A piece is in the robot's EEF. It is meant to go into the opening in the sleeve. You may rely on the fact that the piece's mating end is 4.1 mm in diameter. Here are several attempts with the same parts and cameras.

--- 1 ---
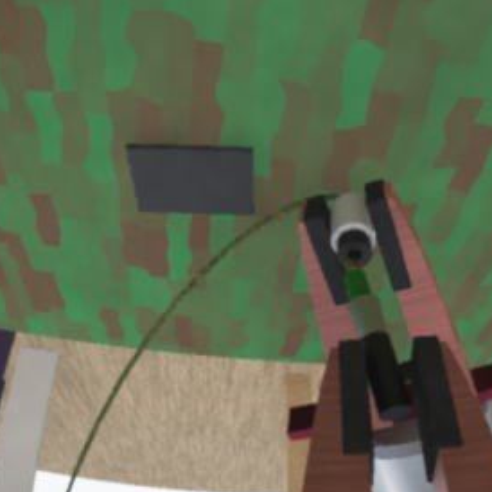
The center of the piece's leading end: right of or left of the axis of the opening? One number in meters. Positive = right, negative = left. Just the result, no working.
-0.001
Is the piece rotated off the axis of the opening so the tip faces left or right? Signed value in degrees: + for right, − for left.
-10
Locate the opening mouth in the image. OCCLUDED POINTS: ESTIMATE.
[354, 255]
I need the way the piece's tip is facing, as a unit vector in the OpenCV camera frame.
[-0.22, -0.68, 0.70]

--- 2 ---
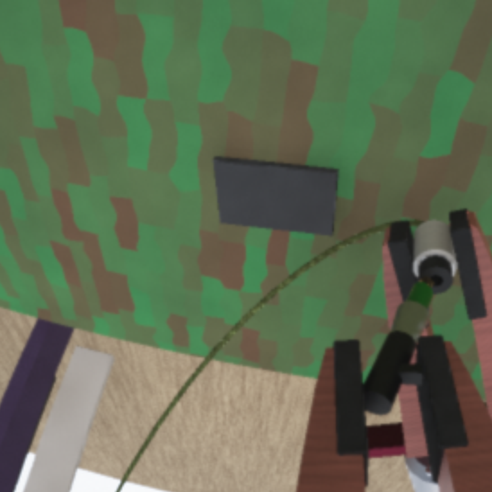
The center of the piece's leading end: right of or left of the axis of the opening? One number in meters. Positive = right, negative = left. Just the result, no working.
-0.003
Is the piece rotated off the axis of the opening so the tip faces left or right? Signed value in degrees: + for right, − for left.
15
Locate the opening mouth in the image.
[435, 280]
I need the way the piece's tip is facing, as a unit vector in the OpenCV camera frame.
[0.37, -0.49, 0.79]
